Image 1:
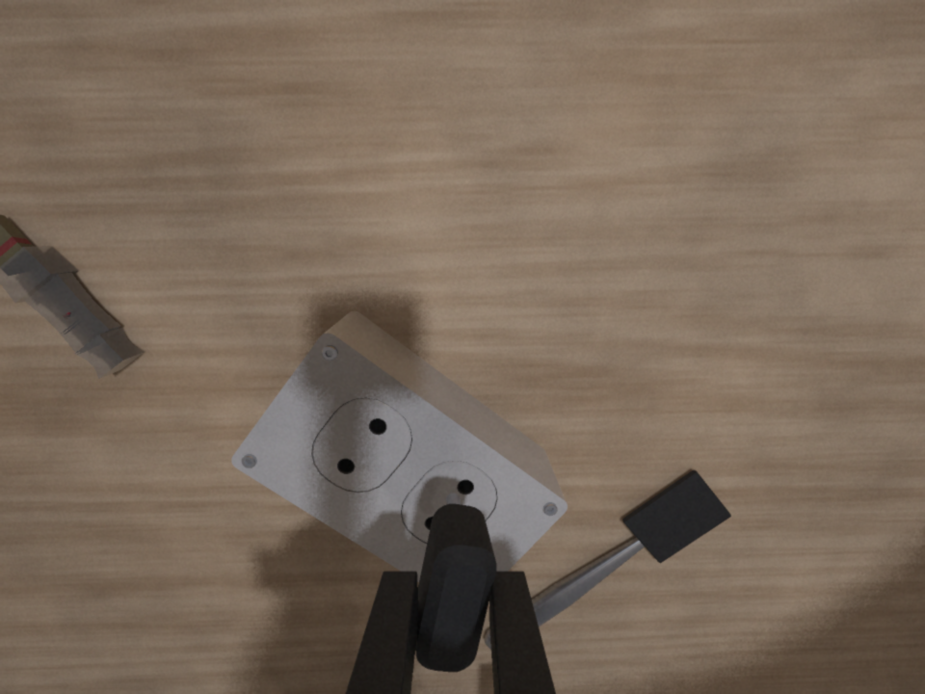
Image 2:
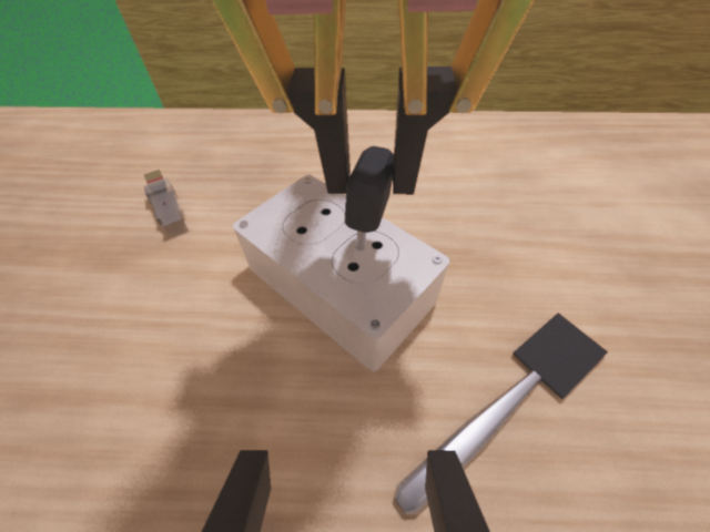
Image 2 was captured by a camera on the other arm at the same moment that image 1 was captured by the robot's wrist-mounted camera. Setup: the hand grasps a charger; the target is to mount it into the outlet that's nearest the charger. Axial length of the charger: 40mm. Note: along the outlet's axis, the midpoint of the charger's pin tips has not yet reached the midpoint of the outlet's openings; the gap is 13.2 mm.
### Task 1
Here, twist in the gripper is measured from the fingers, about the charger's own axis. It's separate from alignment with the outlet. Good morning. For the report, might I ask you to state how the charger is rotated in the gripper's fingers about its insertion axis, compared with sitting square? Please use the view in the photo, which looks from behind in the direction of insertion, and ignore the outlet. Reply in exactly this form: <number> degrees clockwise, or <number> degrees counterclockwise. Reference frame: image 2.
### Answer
12 degrees clockwise
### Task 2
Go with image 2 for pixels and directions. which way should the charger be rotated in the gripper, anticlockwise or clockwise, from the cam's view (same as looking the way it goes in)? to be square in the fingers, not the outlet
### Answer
anticlockwise
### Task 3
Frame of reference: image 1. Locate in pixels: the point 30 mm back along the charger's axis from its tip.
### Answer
(453, 590)
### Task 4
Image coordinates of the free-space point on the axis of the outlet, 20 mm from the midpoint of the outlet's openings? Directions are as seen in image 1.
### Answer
(448, 544)
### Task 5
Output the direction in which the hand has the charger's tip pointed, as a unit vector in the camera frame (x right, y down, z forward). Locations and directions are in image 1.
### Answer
[-0.09, -0.17, 0.98]
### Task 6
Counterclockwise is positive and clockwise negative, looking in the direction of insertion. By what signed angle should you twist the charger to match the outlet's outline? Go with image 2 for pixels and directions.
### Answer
-27°
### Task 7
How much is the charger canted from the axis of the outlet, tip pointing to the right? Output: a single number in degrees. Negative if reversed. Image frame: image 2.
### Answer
-4
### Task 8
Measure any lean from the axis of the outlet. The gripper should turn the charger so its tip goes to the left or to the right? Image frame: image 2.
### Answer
So the tip goes to the right.
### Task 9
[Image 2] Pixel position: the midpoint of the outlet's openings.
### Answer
(365, 255)
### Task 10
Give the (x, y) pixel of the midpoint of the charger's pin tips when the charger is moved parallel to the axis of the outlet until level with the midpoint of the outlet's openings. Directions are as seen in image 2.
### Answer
(364, 252)
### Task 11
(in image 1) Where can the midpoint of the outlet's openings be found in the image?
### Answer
(449, 505)
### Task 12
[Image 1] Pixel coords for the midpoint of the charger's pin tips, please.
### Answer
(447, 524)
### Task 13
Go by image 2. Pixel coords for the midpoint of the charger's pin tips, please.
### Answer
(365, 235)
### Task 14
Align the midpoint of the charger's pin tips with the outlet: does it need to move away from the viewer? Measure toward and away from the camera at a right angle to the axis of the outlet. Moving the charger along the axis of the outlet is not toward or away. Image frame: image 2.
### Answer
No
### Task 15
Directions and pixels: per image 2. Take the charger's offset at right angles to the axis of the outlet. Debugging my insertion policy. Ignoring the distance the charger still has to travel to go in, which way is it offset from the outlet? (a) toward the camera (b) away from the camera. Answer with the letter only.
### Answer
b
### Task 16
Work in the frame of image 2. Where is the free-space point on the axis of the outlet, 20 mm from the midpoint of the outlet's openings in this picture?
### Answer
(366, 229)
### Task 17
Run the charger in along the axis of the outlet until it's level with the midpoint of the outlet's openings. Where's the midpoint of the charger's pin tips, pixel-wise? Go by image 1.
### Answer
(447, 500)
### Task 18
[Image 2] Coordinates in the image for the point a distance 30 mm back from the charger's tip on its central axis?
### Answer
(370, 184)
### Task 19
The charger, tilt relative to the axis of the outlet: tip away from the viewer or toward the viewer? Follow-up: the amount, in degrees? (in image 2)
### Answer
Toward, 5 deg
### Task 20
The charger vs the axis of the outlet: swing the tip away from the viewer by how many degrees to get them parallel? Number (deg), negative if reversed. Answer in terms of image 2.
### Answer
+5
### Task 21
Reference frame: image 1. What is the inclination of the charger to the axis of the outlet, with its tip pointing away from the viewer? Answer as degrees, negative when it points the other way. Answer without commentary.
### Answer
+6
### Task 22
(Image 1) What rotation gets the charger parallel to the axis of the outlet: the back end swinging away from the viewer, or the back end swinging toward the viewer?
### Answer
Away
